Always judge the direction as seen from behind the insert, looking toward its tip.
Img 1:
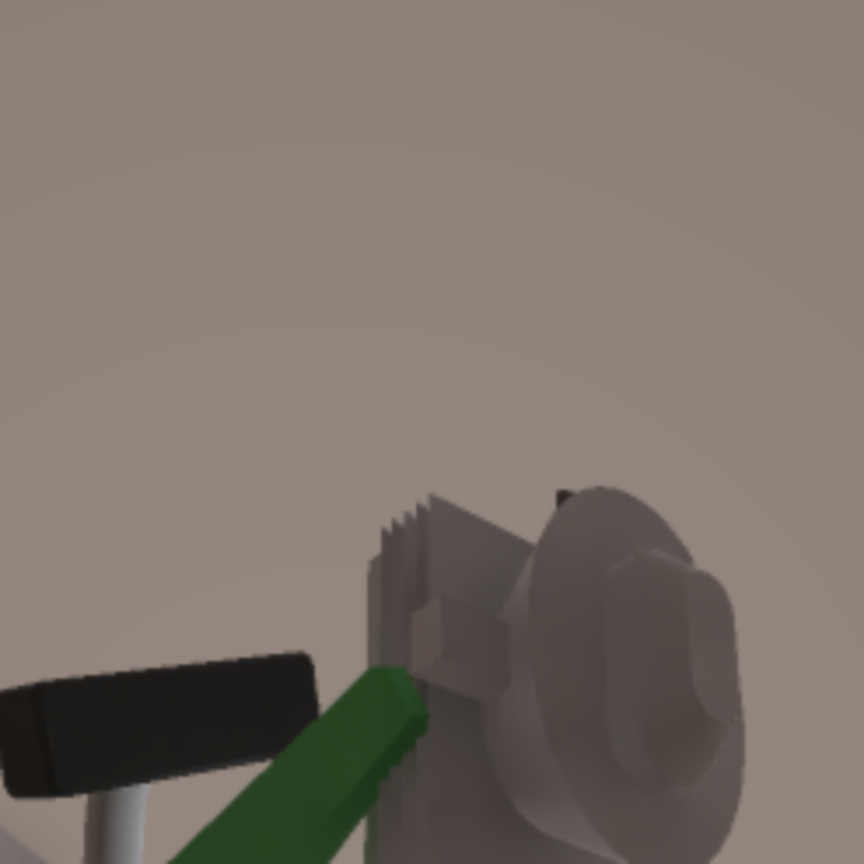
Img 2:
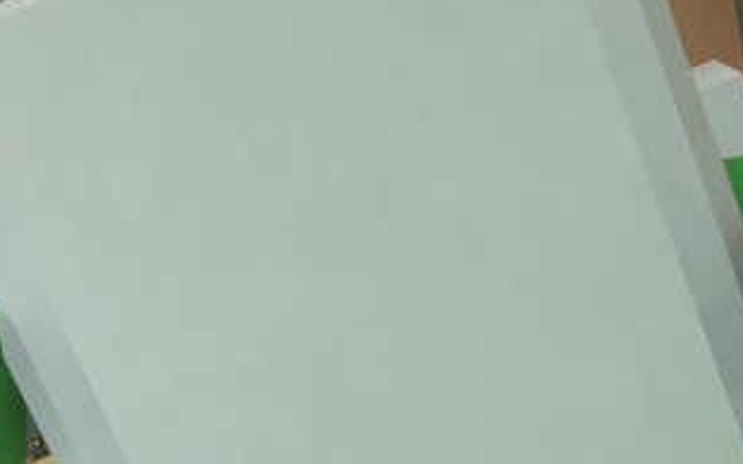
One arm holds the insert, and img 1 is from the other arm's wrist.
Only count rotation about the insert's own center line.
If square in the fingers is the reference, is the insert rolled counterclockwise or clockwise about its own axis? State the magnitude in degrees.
16° counterclockwise
